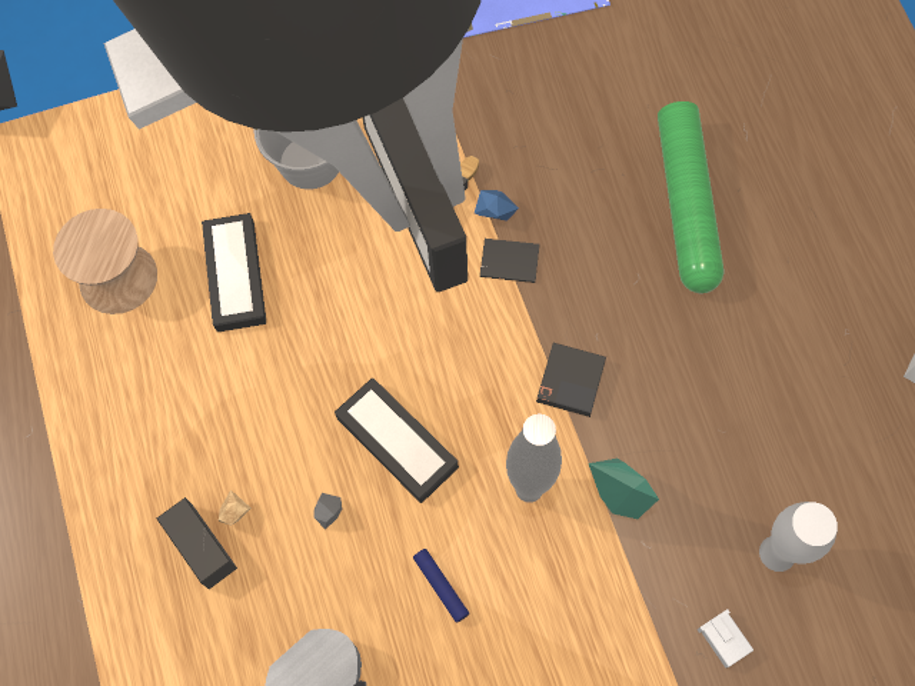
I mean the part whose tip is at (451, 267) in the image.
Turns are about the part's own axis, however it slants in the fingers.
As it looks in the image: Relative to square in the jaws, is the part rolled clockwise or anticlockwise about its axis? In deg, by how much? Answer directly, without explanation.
clockwise, 10°
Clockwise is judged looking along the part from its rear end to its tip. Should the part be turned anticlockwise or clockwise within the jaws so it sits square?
clockwise
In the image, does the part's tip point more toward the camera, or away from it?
toward
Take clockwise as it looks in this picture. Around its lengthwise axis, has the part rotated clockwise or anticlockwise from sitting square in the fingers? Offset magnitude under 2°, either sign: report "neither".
clockwise
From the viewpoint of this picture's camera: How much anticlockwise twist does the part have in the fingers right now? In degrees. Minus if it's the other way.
-10
